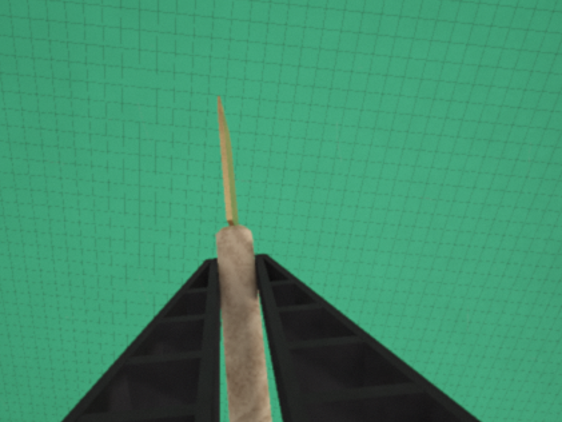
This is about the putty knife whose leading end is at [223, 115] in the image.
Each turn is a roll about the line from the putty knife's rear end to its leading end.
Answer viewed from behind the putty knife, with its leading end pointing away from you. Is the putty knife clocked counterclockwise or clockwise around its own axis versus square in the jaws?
Counterclockwise
